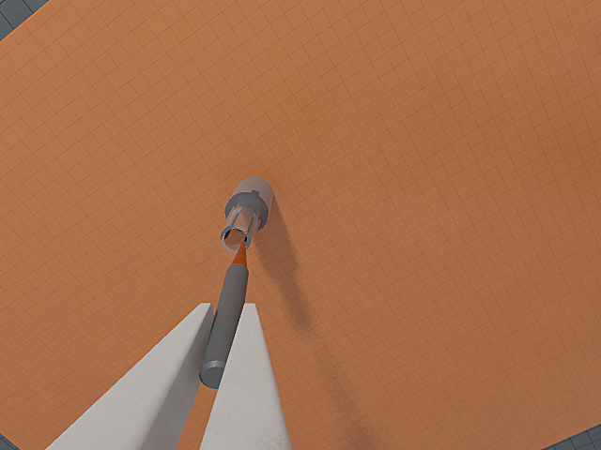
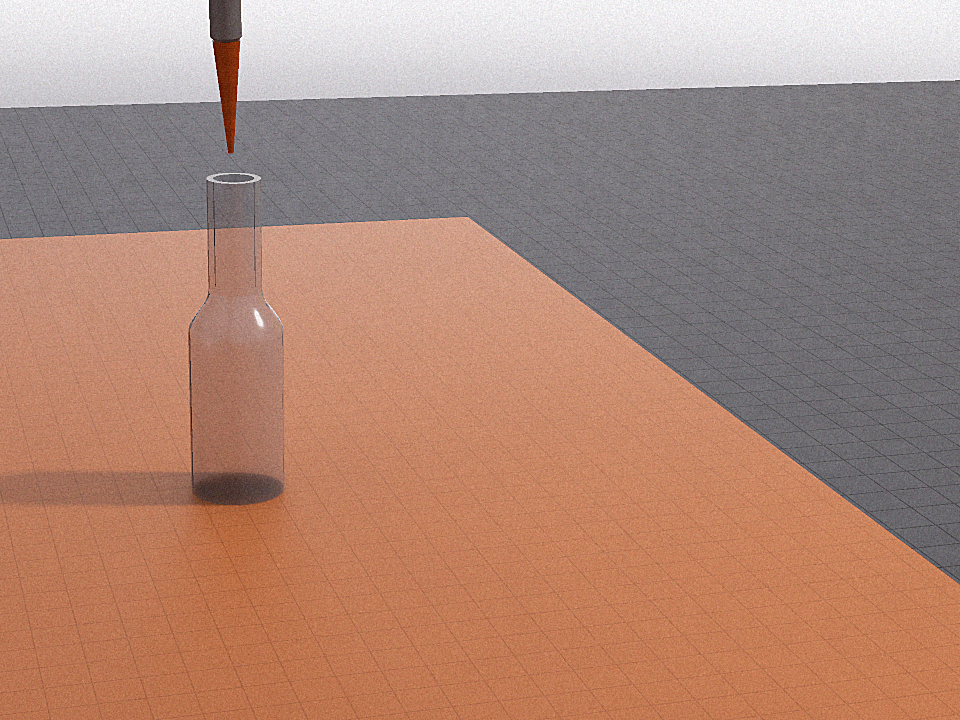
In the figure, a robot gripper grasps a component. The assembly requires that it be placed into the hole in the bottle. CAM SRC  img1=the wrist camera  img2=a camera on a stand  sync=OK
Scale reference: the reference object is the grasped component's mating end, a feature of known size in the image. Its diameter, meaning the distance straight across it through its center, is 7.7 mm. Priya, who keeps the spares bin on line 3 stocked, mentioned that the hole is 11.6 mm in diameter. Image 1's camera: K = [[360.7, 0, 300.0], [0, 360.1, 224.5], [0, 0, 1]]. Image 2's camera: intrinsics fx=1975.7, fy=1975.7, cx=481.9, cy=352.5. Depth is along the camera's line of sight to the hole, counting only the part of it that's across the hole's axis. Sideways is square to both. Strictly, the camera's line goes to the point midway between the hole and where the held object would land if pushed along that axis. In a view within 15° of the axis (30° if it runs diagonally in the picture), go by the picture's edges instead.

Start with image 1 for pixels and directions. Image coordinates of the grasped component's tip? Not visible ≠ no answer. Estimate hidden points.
(243, 242)
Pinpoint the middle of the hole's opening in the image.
(235, 239)
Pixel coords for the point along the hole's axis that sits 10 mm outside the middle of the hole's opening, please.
(232, 247)
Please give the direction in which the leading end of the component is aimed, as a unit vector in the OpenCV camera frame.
[-0.07, -0.32, 0.94]
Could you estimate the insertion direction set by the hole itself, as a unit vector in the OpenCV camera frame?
[-0.02, -0.32, 0.95]
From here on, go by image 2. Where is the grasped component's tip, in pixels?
(230, 153)
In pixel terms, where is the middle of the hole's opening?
(233, 178)
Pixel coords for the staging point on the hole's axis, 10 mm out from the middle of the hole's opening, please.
(233, 143)
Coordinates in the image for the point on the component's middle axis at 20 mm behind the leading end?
(228, 82)
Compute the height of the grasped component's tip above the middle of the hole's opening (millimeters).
8.3 mm
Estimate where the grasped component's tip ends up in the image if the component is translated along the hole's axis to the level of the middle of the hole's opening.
(231, 182)
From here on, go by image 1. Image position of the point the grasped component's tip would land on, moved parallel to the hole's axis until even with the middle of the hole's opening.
(245, 236)
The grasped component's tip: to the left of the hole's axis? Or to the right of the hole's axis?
Right
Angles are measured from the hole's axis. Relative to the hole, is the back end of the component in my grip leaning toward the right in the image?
Yes
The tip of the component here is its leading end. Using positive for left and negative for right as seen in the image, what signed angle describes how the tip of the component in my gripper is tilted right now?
3°
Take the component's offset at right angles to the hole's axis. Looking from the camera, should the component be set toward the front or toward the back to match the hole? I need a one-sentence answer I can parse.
It should be set toward the back.
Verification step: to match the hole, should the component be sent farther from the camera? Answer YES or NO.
YES
